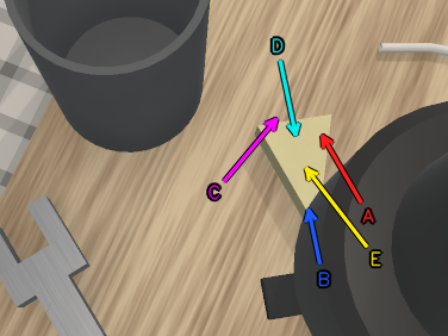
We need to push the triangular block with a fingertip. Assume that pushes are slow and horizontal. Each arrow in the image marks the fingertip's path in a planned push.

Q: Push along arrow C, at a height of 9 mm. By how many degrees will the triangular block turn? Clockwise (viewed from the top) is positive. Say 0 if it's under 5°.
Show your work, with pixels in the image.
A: The push goes from (225, 180) to (275, 119).
In the image, it goes mostly up.
The center of mass is at (299, 159).
The push's line passes left of the center of mass.
Pushing up, left of the center of mass, turns it clockwise.
Answer: 35
